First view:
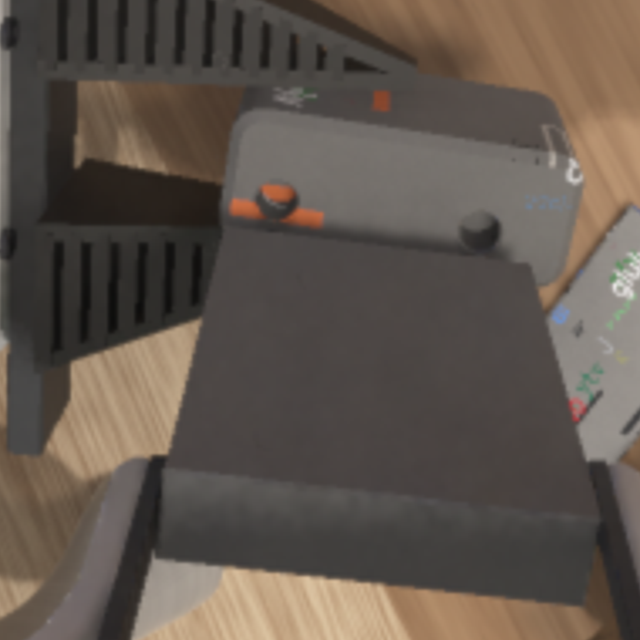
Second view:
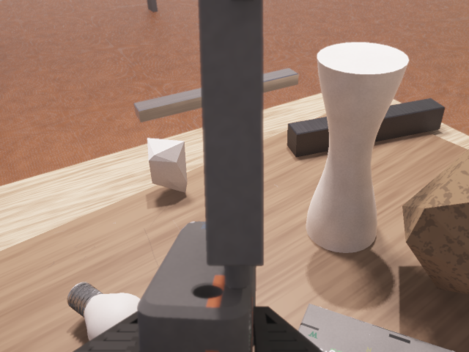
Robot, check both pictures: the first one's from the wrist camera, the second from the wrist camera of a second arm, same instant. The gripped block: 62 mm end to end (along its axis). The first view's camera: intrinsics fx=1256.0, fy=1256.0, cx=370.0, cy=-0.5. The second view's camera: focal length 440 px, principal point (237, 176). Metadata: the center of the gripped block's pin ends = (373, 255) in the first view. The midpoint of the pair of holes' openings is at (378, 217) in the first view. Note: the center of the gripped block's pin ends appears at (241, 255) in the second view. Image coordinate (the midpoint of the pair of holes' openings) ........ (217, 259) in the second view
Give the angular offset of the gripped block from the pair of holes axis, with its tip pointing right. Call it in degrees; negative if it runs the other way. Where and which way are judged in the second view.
1
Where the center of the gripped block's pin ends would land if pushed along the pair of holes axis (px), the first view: (373, 252)
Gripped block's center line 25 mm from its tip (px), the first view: (374, 345)
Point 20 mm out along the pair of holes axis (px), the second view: (216, 176)
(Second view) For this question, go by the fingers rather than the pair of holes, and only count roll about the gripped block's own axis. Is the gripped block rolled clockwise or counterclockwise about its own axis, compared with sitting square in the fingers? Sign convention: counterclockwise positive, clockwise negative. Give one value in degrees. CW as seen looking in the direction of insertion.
-7
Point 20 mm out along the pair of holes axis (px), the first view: (378, 284)
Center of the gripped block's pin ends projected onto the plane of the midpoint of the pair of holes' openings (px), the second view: (241, 260)
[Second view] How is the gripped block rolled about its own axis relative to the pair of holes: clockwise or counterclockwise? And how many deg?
Counterclockwise, 1°
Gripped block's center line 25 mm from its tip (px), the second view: (239, 148)
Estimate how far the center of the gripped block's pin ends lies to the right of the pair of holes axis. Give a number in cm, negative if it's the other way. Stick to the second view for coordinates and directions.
0.6
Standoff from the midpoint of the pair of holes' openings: 0.1 cm
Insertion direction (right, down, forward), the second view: [0.00, 0.97, 0.23]
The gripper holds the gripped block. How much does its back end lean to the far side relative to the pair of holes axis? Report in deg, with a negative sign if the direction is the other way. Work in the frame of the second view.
1
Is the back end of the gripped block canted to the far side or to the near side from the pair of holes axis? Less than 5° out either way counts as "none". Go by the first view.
none
